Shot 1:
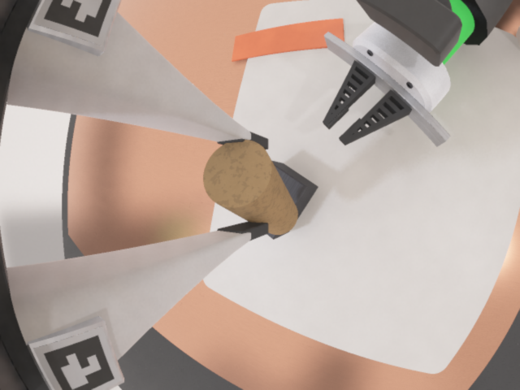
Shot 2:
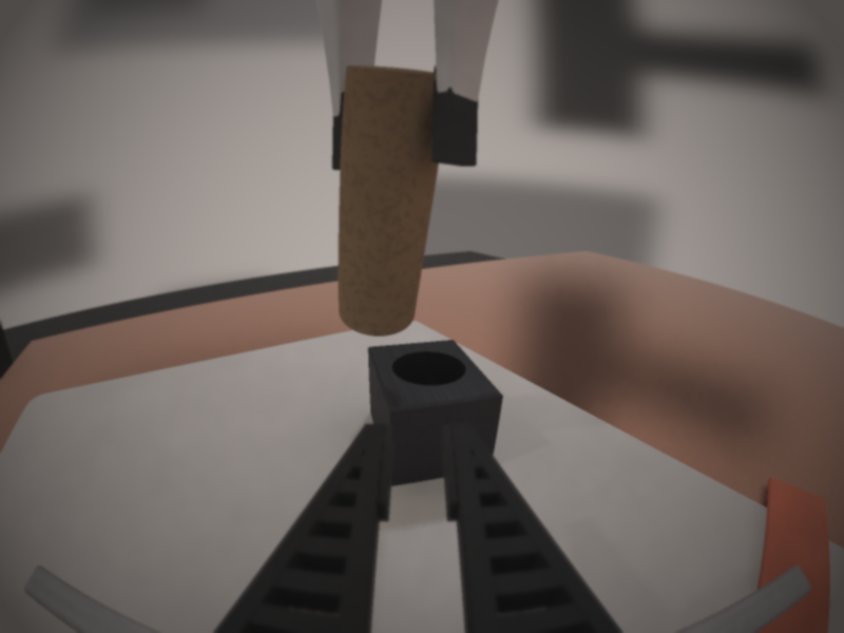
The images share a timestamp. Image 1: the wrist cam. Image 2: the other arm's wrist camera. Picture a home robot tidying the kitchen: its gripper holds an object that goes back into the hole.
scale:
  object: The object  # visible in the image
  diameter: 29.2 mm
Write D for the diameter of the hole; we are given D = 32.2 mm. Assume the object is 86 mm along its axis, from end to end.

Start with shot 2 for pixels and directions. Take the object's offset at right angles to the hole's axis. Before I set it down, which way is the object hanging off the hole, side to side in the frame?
Left

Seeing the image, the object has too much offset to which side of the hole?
The left

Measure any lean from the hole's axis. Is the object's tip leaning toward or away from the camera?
It's leaning away from the camera.

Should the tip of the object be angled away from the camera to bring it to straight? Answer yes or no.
no

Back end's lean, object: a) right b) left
a

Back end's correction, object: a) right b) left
b

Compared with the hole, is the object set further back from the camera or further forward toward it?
Further forward
